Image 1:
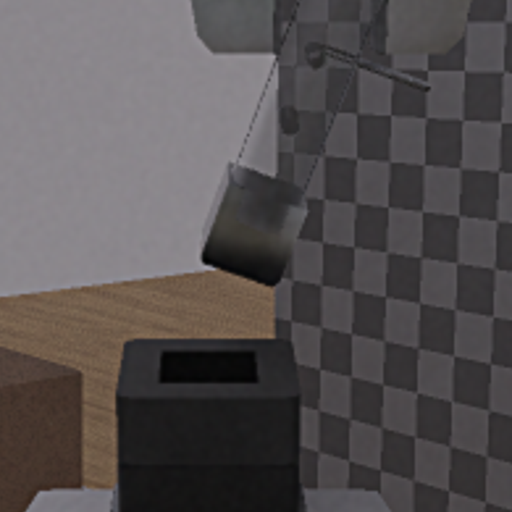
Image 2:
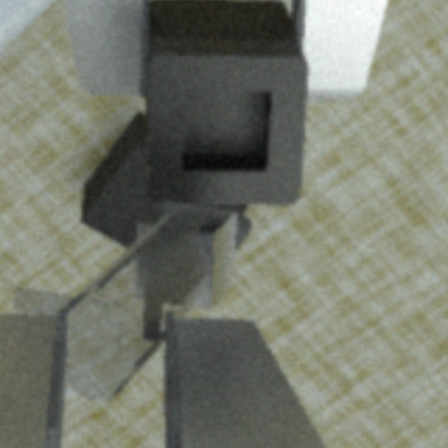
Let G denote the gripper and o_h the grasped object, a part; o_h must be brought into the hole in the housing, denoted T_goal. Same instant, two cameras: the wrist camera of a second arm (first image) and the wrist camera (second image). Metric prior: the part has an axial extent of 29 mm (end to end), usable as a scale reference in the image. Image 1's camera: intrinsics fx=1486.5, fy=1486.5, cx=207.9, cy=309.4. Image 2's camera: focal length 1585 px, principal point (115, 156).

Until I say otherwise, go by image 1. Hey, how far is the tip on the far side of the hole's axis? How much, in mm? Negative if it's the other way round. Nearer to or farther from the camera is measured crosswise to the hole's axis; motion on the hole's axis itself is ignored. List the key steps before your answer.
Image 1: tip at (236, 263), hole at (208, 366)
Image 2: tip at (199, 240), hole at (226, 131)
Let g be the gap along the axis, d the offset away from image 1's camera, and s the offset to the right in image 1
s ≈ 2.6 mm
In image 1 it looks 9.9 mm out along the axis: 0.95 g + 0.33 d = 9.9
In image 2 it looks 10.4 mm out along the axis: 0.34 g + 0.92 d - 0.2 s = 10.4
Solving: g = 7.2 mm, d = 9.2 mm
Answer: 9.2
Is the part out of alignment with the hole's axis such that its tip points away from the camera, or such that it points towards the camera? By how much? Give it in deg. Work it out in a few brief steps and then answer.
If it were straight, the part would be seen about 75° from end-on
It's seen about 72° from end-on
Its tail end leans 75 - 72 = 3° towards the camera, so its tip points away from the camera
Answer: Away, 3 deg
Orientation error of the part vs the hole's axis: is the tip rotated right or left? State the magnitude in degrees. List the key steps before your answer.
Tip at (236, 263)
20 mm back along its center line: (312, 69)
If it were straight, that would be at (238, 53)
The difference has a component of 74.3 px right
At about 10.9 px/mm, that's 74.3 / 10.9 = 6.8 mm
Its tail end leans asin(6.8 / 20) = 20° that way, so its tip points left
Answer: Left, 20 deg
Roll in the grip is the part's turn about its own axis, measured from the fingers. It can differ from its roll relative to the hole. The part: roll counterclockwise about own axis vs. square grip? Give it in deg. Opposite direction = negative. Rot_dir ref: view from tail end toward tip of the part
-1
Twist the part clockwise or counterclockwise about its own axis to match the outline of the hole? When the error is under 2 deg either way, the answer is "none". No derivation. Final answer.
none
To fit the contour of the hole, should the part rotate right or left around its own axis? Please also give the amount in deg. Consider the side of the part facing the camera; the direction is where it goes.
0 deg
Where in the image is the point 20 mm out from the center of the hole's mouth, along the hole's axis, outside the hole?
(208, 150)
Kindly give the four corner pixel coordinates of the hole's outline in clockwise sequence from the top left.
(161, 351), (255, 351), (258, 382), (158, 382)
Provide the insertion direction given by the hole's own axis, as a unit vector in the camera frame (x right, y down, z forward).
[0.00, 0.96, 0.29]
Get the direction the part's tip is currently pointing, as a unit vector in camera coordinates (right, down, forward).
[-0.34, 0.88, 0.34]
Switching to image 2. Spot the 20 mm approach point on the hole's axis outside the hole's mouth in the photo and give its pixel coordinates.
(239, 204)
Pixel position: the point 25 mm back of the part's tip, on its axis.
(113, 328)
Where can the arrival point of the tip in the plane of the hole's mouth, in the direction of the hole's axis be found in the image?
(197, 213)
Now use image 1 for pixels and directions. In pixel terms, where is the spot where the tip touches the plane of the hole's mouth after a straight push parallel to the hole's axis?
(236, 335)
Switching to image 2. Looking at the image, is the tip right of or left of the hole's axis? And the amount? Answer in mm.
Left, 4.2 mm
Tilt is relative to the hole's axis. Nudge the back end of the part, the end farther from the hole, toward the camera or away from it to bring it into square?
Away from it
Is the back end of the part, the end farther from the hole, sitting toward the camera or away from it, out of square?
Toward the camera
